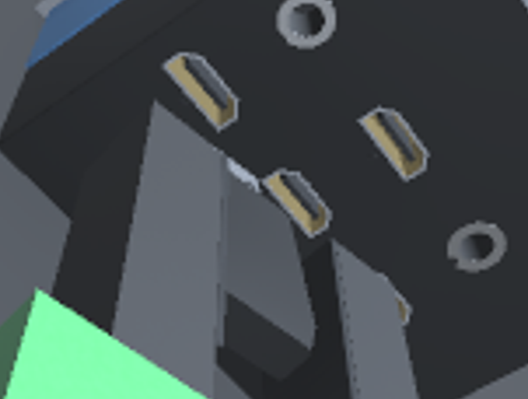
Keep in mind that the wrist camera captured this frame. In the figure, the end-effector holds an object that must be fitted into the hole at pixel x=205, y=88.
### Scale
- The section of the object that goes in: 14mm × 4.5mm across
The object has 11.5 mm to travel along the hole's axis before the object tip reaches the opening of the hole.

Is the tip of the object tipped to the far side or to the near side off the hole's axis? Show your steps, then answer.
If it were straight, the object would be seen about 31° from end-on
It's seen about 29° from end-on
Its rear end leans 31 - 29 = 2° to the near side, so its tip points to the far side
Answer: Far side
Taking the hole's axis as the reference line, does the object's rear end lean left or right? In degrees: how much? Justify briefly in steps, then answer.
Tip at (226,171)
30 mm back along its center line: (241,272)
If it were straight, that would be at (225,282)
The difference has a component of 15.4 px right
At about 7.12 px/mm, that's 15.4 / 7.12 = 2.2 mm
Its rear end leans asin(2.2 / 30) = 4° that way, so its tip points left
Answer: 4° right
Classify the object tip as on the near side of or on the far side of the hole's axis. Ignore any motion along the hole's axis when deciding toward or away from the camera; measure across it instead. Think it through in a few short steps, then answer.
Tip at (226,171), hole at (205,88)
Gap along the axis ≈ 11.5 mm
Pushed straight in, it lands at (226,137)
Its miss has a component of 48.1 px to the far side
Scale that way ≈ 5.02 px/mm
Offset = 48.1 / 5.02 = 9.6 mm
Answer: Far side
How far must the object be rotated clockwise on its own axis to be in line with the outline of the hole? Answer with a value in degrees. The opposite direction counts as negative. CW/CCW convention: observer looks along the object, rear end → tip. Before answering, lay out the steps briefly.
Across its tip, its midline runs from (217,180) to (235,162)
Matched to the hole, that would run from (215,178) to (237,163)
So it's rolled about 11° counterclockwise
Answer: 11
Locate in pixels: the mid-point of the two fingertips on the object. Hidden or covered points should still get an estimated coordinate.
(245,229)
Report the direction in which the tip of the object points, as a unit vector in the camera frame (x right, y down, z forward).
[-0.09, -0.46, 0.88]
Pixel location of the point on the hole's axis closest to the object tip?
(203,120)
